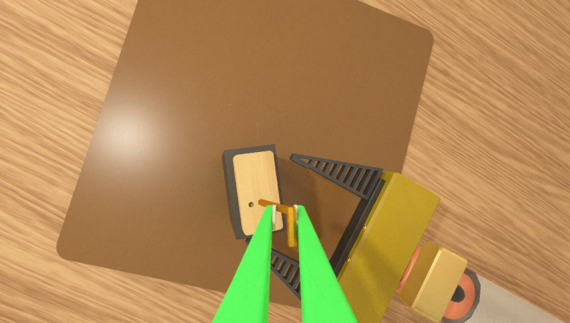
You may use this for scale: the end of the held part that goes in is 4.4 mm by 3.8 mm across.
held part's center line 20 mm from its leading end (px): (271, 205)
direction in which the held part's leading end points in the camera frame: [-0.38, 0.02, 0.92]
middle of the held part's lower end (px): (260, 202)

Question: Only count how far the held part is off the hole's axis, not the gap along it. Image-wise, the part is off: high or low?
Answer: High

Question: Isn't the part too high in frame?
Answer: Yes
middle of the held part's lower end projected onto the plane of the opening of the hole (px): (250, 195)

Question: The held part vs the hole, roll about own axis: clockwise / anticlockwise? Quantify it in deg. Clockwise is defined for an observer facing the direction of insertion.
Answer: Hard to tell from this view: somewhere between 25° clockwise and 17° anticlockwise. I'd look again from closer, or from another side.
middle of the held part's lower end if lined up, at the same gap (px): (261, 213)
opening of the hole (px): (251, 204)

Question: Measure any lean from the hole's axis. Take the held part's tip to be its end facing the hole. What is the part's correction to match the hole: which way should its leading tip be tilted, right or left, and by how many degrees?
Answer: Right, 10 degrees

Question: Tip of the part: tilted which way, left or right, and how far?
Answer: 10° to the left
